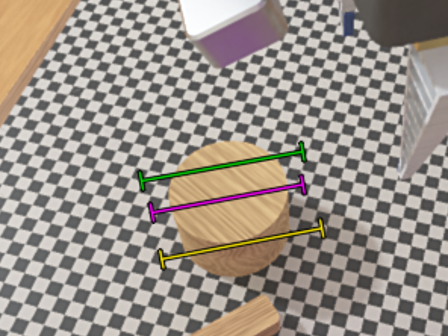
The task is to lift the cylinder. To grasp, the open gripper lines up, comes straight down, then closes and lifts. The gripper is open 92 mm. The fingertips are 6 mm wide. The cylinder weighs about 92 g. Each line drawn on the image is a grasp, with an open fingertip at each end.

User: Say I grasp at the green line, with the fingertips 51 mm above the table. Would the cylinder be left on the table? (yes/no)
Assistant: yes
